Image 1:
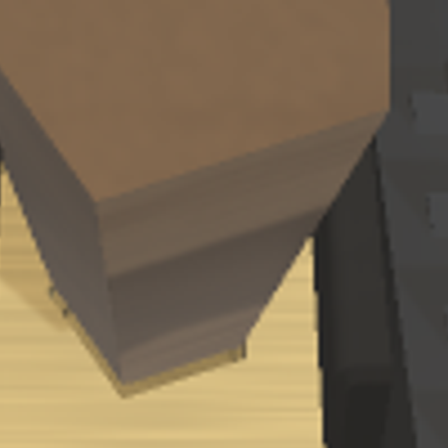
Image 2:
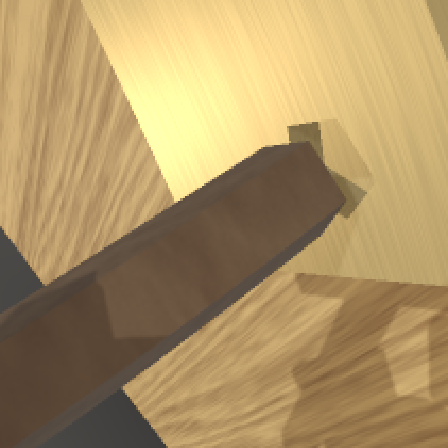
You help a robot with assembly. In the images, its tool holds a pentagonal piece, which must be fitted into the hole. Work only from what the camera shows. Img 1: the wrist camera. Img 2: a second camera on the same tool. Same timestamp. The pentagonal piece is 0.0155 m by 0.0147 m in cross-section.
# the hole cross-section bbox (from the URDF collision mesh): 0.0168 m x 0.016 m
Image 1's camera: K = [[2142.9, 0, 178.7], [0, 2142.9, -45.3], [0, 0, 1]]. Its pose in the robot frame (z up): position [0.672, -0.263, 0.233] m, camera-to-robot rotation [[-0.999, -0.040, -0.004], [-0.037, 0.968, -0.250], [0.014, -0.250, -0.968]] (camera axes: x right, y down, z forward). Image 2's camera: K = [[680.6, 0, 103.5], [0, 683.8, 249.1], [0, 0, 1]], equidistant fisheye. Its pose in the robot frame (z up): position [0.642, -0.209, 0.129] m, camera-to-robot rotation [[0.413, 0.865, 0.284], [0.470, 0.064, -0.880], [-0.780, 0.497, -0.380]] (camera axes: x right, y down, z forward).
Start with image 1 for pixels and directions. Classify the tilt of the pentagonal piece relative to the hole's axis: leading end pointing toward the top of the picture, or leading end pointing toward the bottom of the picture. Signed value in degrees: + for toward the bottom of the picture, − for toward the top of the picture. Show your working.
Leading end at (156, 283)
50 mm back along its center line: (162, 190)
If it were straight, that would be at (159, 190)
The difference has a component of 0.1 px toward the bottom of the picture
At about 18.23 px/mm, that's 0.1 / 18.23 = 0.0 mm
Its tail end leans asin(0.0 / 50) = 0° that way
=> 0
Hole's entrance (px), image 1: (157, 291)
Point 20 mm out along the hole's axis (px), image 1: (158, 264)
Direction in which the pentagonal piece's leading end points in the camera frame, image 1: [-0.02, 0.25, 0.97]
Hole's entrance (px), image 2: (327, 166)
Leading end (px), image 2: (302, 185)
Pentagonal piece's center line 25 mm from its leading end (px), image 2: (174, 275)
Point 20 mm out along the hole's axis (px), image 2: (236, 232)
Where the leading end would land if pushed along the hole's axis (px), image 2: (327, 167)
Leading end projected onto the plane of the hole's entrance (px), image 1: (156, 291)
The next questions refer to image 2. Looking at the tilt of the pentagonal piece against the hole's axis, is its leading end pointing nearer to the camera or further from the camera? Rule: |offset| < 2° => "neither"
neither
